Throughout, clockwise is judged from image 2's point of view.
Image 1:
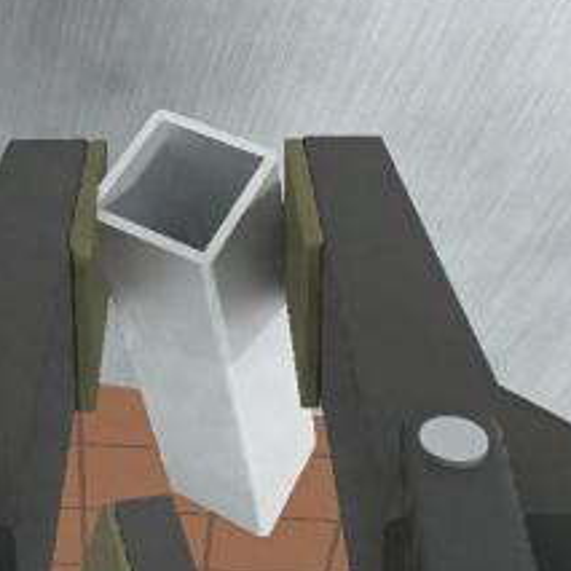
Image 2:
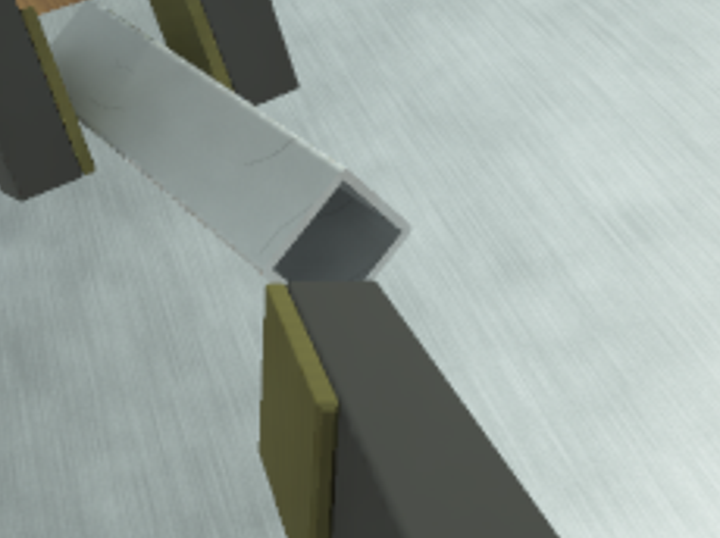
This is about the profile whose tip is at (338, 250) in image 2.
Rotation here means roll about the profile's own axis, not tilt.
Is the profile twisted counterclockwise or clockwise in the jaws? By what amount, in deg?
counterclockwise, 31 degrees
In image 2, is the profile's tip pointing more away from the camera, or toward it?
toward
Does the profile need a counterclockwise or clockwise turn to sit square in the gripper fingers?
clockwise
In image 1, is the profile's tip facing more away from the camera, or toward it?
away
